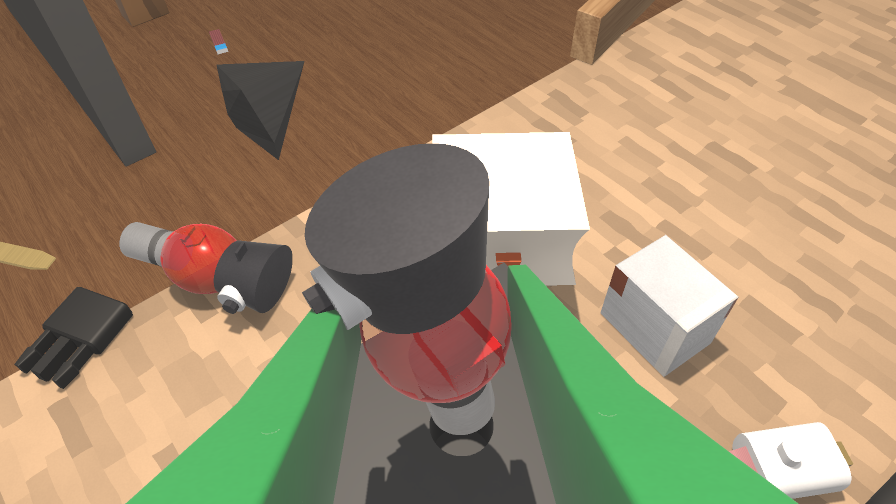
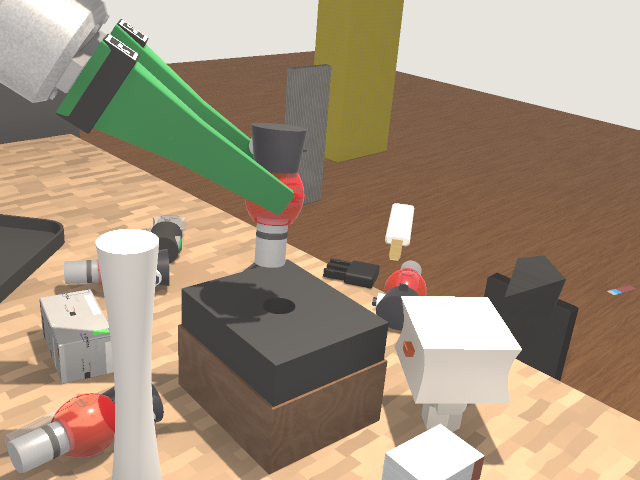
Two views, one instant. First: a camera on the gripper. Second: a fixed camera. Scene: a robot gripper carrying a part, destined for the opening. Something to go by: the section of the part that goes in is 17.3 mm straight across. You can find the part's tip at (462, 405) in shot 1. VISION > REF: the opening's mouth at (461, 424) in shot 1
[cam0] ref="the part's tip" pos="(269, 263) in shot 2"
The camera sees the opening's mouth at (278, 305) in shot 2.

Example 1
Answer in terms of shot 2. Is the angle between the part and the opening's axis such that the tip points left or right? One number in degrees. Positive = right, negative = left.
-1
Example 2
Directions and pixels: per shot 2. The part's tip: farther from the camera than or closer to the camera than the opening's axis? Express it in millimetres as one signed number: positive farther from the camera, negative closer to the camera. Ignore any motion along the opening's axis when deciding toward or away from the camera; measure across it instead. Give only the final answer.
0
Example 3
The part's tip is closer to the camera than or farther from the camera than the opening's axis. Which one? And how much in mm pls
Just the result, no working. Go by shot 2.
0 mm
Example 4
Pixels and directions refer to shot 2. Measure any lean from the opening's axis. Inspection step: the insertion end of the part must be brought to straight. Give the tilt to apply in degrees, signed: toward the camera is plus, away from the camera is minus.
-9°
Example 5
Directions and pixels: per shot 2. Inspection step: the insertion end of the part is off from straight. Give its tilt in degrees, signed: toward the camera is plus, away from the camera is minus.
9°
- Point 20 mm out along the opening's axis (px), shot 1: (461, 394)
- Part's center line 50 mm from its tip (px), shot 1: (426, 293)
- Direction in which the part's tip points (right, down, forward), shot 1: [0.17, 0.64, 0.75]
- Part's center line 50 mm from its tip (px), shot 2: (275, 175)
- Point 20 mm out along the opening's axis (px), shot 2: (280, 274)
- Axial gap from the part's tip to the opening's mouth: 27 mm
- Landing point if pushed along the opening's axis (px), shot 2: (267, 305)
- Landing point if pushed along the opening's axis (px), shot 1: (461, 445)
